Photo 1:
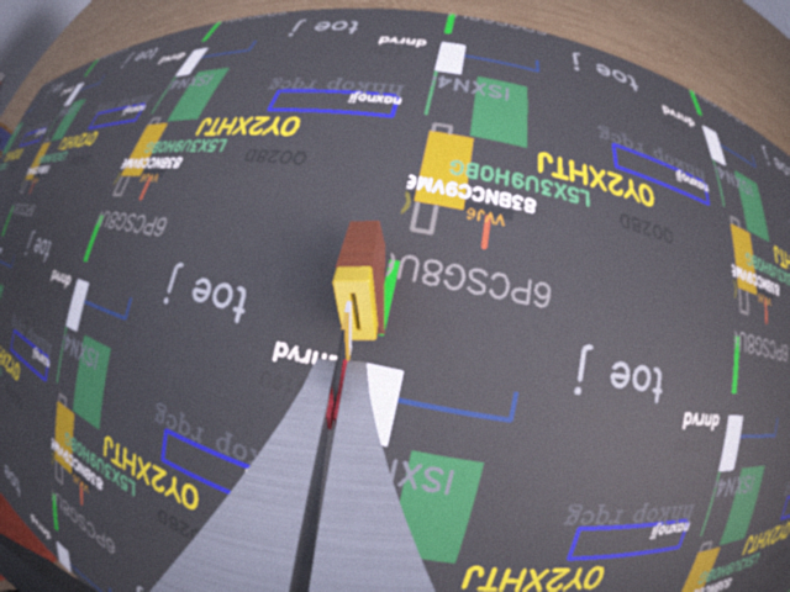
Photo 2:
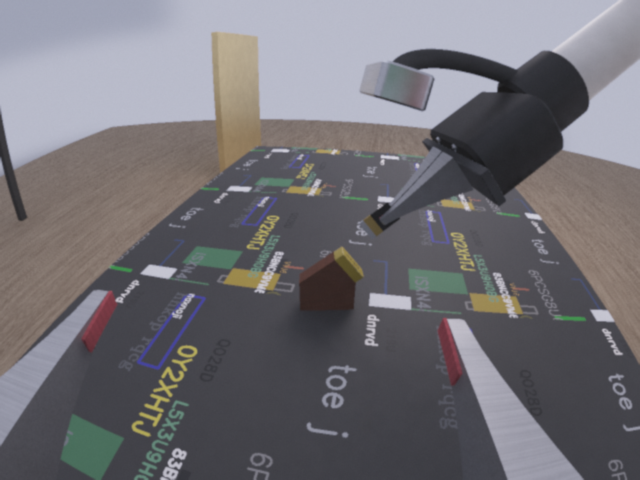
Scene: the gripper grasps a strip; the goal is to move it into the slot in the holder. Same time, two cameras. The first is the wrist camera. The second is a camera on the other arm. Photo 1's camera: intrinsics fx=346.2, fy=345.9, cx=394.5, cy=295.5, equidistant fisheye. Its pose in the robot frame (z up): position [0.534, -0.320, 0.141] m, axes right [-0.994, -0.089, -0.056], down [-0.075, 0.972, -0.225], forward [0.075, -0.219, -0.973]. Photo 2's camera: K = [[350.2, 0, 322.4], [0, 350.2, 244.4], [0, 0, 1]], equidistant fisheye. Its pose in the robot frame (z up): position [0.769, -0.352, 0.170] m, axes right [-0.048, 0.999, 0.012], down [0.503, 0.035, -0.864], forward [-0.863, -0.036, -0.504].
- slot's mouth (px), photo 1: (355, 312)
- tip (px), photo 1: (349, 325)
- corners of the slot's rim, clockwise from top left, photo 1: (349, 293), (355, 293), (360, 330), (355, 330)
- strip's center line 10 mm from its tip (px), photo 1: (344, 353)
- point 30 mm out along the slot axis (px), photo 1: (342, 387)
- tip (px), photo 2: (365, 231)
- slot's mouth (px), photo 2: (353, 262)
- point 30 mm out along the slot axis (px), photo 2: (387, 239)
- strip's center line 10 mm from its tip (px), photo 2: (376, 223)
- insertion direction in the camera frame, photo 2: [-0.79, 0.54, 0.28]
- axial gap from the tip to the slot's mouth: 20.5 mm
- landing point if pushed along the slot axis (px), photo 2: (341, 247)
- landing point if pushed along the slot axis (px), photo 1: (358, 278)
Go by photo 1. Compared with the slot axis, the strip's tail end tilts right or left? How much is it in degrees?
0°
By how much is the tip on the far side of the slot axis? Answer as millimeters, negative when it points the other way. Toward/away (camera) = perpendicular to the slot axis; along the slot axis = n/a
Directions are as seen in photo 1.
-14.1
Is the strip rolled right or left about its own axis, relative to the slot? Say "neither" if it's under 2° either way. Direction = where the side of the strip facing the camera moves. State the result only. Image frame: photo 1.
right
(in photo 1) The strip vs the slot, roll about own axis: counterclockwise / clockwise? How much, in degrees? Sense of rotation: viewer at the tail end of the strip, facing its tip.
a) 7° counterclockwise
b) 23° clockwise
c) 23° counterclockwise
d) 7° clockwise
d
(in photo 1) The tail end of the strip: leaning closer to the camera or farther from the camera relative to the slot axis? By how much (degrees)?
3° closer
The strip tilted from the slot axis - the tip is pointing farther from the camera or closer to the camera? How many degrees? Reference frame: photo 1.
3° farther
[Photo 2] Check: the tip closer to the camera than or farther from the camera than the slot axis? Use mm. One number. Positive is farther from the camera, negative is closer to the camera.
-4.7
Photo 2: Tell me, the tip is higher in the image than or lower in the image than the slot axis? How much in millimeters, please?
13.3 mm higher
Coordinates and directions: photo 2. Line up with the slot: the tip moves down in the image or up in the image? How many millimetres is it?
13.3 mm down
